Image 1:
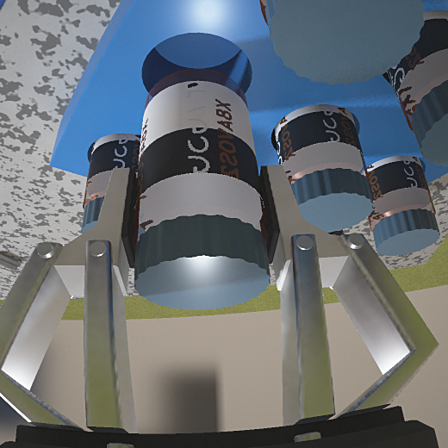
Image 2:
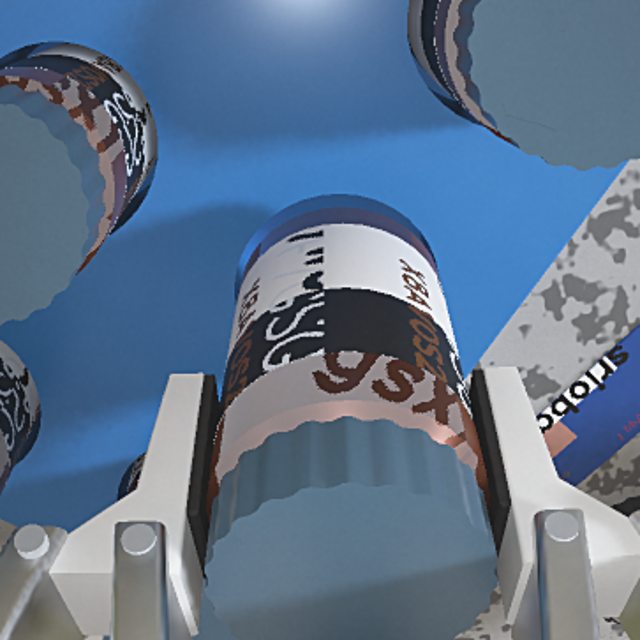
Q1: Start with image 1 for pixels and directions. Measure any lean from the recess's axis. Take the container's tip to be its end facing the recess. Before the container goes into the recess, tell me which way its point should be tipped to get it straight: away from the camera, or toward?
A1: Toward

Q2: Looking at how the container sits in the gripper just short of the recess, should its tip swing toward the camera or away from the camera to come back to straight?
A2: Its tip should swing 6° toward the camera.

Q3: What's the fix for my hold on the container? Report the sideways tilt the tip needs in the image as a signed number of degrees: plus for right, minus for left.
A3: 2°

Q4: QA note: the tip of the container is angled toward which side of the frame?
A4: Left

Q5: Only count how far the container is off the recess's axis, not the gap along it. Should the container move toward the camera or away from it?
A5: toward

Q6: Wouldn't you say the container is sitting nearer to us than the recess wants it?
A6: No

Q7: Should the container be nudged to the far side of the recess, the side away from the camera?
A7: No
